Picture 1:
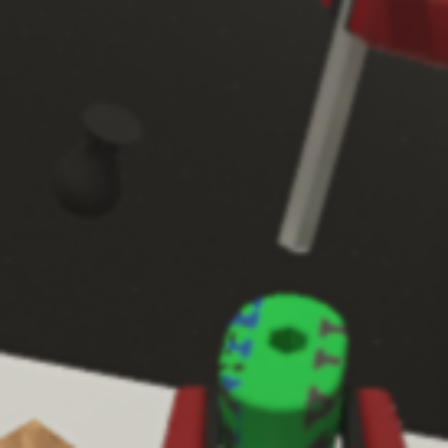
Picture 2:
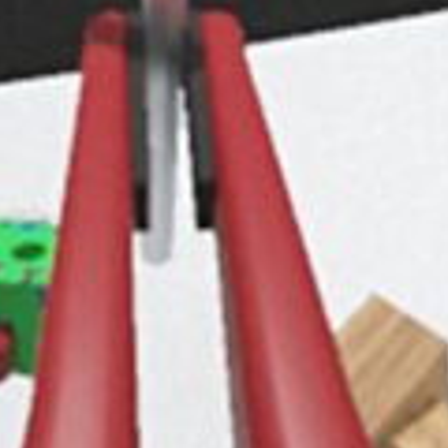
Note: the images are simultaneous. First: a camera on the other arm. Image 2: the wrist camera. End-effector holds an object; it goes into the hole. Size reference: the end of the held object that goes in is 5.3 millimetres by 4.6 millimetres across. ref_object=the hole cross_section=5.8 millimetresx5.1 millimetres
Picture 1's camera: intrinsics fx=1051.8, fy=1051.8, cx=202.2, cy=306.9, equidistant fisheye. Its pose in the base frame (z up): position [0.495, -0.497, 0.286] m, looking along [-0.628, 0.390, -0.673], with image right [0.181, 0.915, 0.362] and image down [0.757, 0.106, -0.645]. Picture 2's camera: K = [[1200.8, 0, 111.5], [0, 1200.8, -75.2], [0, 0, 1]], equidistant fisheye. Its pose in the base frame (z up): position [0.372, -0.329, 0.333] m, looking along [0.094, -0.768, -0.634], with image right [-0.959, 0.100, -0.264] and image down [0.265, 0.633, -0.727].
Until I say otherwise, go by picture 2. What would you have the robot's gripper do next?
Swing the object's back end 5 degrees left and 15 degrees away from the camera, pivoting on its tip. Twist it 2 degrees counterclockwise, as seen from its back end. Move the object 18.0 mm left and 7.5 mm away from the camera. Then slide it straight in.
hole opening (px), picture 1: [288, 338]
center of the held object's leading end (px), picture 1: [294, 244]
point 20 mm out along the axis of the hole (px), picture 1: [292, 216]
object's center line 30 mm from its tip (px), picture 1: [347, 53]
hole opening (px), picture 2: [28, 250]
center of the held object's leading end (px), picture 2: [155, 254]
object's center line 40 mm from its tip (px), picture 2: [163, 35]
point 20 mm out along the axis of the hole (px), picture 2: [7, 132]
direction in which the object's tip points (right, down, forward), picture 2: [0.00, 0.83, 0.55]
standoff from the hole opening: 1.0 mm
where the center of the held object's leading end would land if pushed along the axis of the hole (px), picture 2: [156, 260]
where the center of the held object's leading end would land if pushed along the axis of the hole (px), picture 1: [294, 249]
